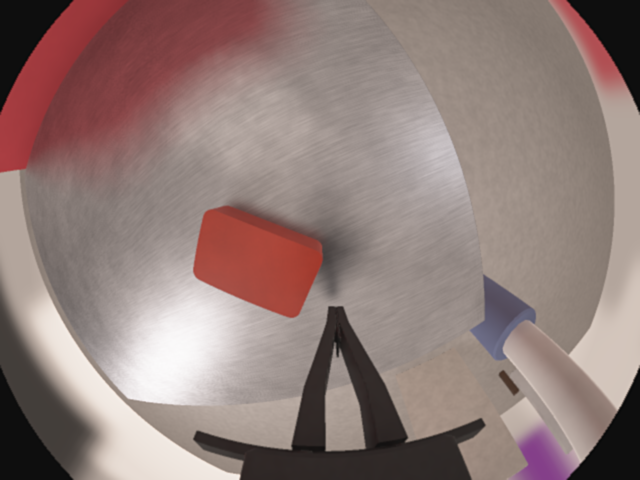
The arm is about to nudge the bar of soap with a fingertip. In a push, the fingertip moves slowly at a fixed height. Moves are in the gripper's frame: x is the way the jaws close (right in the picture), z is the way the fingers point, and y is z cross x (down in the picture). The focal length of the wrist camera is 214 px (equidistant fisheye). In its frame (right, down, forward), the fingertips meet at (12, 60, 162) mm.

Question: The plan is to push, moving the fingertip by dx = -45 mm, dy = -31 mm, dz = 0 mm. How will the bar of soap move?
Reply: It slides along with almost no turn.

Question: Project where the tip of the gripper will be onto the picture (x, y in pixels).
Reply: (277, 279)

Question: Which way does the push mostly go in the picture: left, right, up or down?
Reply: left

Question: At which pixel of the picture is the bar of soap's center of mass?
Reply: (255, 260)

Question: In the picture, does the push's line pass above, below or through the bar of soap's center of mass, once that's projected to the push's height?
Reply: Through it

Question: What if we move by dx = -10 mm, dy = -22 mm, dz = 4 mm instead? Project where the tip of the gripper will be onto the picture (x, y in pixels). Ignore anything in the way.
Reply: (323, 289)

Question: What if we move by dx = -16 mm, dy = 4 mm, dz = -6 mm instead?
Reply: (315, 324)

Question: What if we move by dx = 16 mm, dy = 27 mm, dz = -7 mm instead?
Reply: (352, 345)
